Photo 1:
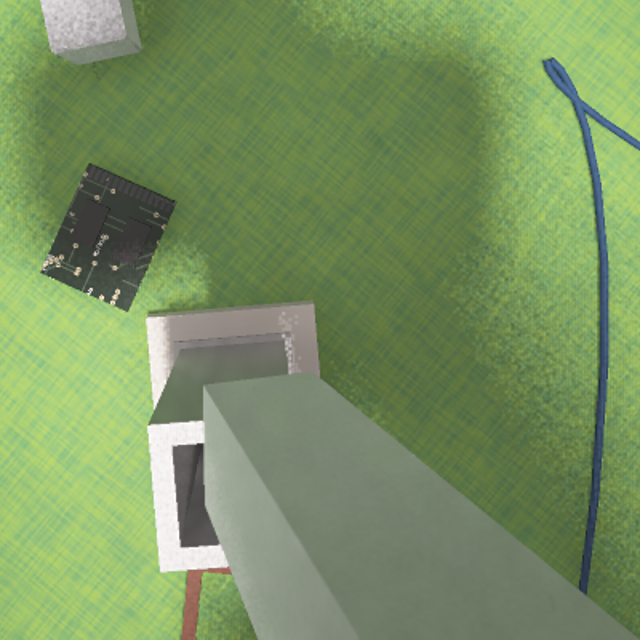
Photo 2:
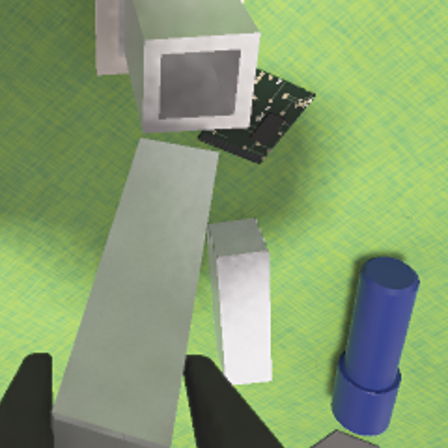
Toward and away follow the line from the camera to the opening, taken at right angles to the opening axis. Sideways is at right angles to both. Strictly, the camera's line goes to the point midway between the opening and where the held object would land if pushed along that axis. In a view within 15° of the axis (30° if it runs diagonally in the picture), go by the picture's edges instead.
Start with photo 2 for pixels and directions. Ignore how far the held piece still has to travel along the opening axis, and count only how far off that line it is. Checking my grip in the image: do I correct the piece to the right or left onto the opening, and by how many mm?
Right, 14 mm
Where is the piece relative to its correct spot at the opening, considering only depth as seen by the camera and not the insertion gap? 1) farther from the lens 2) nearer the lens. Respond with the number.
1
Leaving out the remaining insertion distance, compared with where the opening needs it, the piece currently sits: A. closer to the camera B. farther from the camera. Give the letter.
B
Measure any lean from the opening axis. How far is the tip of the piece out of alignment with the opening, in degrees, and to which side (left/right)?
17 degrees, right
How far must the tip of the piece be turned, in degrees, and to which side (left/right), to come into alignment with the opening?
17 degrees, left
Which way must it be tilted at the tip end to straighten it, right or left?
left
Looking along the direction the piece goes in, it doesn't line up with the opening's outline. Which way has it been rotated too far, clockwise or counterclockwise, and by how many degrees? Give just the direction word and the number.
clockwise 4
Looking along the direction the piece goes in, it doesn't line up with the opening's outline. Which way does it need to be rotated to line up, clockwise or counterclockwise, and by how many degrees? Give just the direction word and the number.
counterclockwise 4
